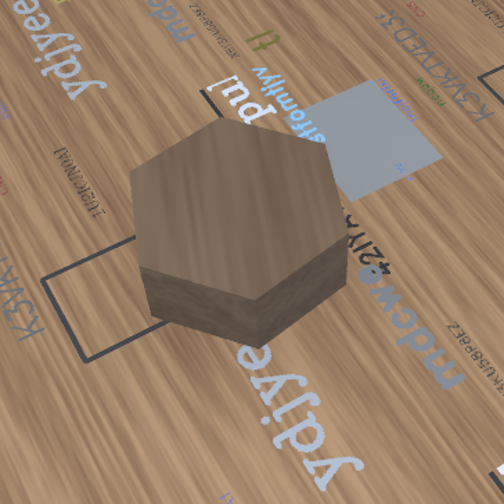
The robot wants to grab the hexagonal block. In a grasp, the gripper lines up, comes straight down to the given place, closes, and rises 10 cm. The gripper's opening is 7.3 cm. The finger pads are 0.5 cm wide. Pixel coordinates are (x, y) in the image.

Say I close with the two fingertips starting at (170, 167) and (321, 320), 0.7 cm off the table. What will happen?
It's held firmly, and lifts cleanly.
